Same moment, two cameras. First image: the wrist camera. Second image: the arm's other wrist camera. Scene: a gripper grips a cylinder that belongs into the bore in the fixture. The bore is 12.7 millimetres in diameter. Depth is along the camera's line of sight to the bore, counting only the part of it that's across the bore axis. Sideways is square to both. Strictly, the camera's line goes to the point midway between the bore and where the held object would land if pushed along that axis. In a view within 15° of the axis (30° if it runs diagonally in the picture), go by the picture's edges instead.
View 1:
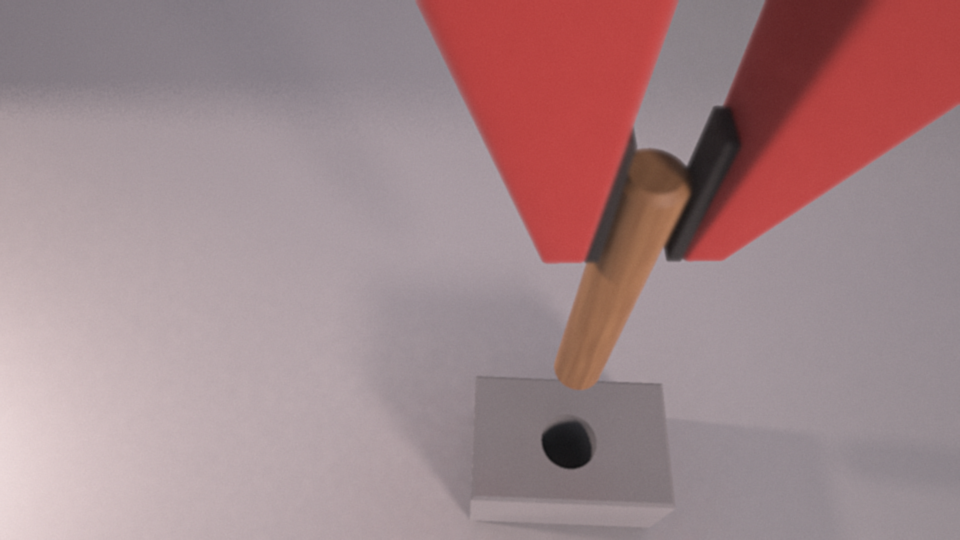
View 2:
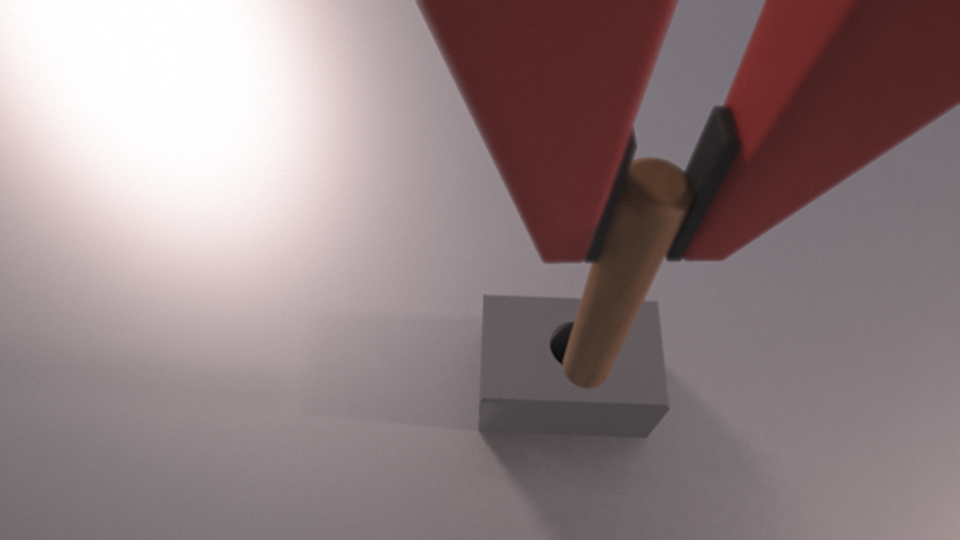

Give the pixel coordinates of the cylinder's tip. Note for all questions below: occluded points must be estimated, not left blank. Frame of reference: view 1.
(576, 370)

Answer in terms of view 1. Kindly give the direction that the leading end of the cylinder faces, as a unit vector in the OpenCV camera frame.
[-0.03, 0.51, 0.86]

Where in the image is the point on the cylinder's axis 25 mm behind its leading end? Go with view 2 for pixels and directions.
(603, 319)

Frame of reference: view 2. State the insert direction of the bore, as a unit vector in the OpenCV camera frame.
[-0.01, 0.50, 0.87]

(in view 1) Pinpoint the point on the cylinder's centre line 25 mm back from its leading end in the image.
(597, 318)

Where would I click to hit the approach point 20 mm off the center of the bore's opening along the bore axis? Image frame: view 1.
(582, 413)

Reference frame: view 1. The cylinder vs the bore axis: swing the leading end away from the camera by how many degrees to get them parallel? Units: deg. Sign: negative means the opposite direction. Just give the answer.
1

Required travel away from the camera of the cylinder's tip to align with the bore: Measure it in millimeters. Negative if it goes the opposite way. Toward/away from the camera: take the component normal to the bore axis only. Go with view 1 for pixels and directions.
-10.7

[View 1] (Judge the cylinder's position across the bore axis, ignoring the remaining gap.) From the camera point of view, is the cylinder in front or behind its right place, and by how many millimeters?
Behind, 10.7 mm

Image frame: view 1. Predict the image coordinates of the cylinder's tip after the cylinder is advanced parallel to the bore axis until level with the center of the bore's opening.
(567, 392)

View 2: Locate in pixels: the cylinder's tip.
(585, 368)

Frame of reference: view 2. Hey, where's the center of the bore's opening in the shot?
(575, 345)

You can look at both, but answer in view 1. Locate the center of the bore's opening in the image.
(568, 441)

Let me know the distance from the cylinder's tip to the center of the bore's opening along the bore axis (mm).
14.2 mm

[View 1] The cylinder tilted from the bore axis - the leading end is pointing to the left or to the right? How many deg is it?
0 degrees

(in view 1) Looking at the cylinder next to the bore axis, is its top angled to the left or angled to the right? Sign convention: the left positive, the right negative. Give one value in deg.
0

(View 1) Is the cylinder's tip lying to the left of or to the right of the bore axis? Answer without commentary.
Left

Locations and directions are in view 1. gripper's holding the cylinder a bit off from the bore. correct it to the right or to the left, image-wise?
to the right

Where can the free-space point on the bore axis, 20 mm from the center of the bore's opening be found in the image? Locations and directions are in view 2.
(587, 308)

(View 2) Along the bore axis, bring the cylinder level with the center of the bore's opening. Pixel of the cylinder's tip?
(576, 390)
